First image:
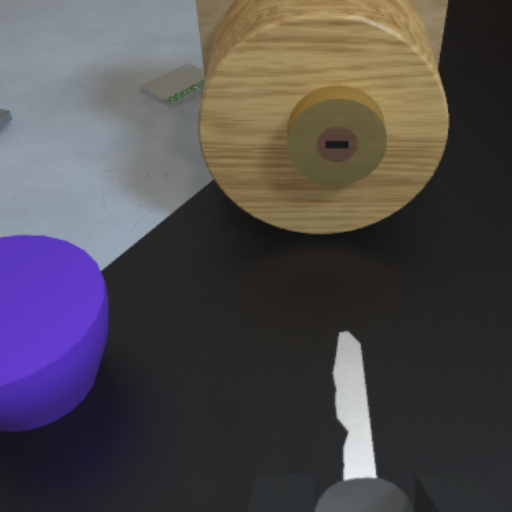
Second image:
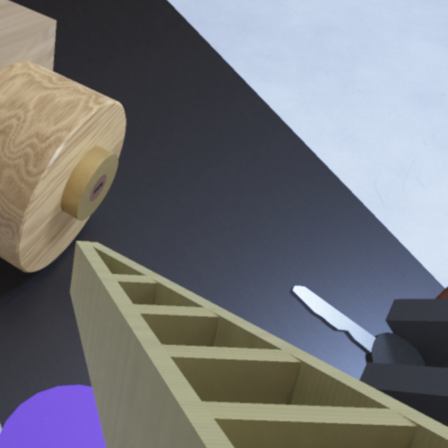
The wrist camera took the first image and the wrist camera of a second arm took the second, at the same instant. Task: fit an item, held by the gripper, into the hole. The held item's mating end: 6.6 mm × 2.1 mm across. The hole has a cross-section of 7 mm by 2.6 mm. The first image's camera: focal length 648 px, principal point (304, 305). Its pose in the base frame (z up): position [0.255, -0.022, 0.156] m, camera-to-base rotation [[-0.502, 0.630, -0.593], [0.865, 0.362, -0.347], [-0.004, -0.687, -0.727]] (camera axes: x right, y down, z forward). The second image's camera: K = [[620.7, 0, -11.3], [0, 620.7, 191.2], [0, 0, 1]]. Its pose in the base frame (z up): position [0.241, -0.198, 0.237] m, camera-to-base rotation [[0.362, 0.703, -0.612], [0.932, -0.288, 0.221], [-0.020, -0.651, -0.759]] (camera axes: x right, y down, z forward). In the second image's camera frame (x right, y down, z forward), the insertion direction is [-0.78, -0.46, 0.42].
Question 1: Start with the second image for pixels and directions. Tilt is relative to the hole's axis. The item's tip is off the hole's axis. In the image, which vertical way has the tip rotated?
Up
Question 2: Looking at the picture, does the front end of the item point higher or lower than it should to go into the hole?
higher
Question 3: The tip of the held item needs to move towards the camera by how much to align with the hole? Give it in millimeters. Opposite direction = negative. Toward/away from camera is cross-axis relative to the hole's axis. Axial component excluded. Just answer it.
-3.5
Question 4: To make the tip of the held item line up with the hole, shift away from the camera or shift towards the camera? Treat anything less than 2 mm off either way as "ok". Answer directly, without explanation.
away
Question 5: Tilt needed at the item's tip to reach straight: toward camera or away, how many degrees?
Away, 17°
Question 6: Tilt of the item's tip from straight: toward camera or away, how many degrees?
Toward, 17°
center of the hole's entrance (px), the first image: (337, 144)
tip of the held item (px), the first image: (343, 333)
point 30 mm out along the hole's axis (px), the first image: (340, 205)
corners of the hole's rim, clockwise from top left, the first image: (325, 141), (348, 140), (348, 148), (325, 148)
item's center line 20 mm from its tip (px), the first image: (353, 423)
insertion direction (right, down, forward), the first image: [0.00, -0.73, 0.69]
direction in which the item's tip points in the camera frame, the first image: [-0.07, -0.90, 0.43]
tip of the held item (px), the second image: (292, 289)
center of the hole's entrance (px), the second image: (98, 187)
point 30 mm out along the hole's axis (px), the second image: (164, 223)
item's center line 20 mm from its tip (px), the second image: (341, 325)
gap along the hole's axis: 79.4 mm
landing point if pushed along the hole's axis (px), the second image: (97, 184)
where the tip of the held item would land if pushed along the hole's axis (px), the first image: (332, 135)
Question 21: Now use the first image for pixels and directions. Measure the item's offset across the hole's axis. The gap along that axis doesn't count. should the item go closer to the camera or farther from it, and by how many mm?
farther from the camera, 3.4 mm
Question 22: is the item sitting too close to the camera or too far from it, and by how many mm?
too close to the camera, 3.4 mm
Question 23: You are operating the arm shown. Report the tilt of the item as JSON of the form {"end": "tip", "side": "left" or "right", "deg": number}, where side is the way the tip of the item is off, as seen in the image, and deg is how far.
{"end": "tip", "side": "left", "deg": 3}
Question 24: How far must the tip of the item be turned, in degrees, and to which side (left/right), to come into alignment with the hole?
3 degrees, right
